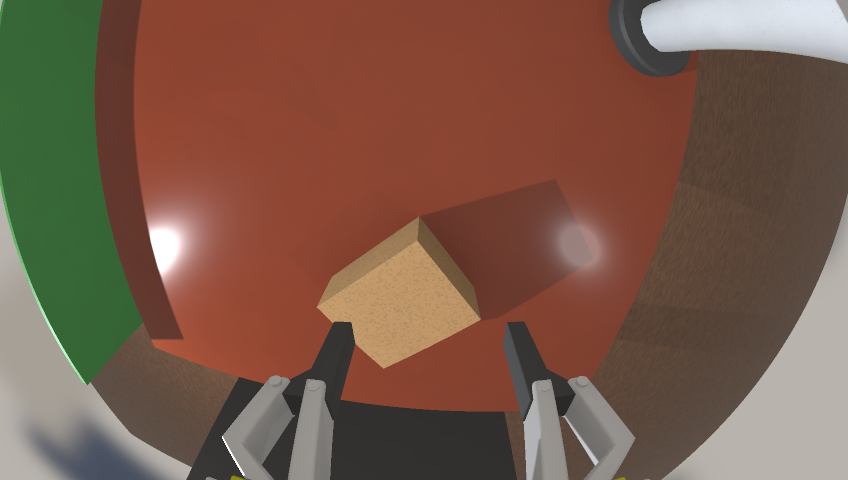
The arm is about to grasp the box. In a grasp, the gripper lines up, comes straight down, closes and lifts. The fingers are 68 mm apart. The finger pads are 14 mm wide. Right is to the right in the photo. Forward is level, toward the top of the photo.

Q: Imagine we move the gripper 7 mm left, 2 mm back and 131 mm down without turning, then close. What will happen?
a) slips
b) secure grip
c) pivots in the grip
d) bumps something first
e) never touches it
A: a

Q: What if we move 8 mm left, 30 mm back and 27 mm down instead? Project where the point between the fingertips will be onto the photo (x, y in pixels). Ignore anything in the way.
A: (414, 341)

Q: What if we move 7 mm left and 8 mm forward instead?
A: (412, 321)

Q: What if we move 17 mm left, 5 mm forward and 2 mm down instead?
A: (390, 323)

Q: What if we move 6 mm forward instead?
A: (429, 325)
